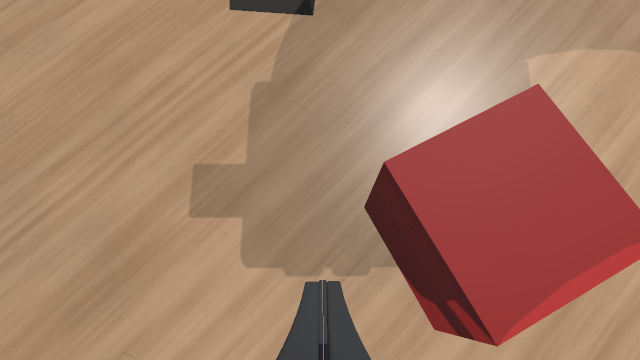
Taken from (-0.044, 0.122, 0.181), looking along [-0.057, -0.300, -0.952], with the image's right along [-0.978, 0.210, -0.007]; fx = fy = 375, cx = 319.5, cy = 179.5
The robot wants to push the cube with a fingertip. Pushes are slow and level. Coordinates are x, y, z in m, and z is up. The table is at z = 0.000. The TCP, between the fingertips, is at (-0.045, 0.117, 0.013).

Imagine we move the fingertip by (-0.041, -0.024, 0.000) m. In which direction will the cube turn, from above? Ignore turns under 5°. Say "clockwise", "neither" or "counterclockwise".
clockwise

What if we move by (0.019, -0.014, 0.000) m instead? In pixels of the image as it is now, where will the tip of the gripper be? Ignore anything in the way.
(274, 266)

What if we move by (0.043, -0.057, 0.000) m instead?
(207, 184)
